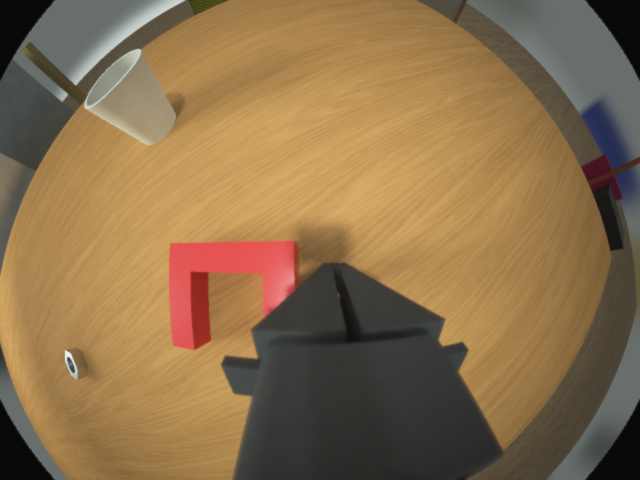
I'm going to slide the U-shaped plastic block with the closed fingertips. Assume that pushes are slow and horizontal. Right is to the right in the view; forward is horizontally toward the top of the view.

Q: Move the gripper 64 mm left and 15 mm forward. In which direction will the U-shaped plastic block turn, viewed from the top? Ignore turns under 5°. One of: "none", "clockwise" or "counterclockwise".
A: counterclockwise
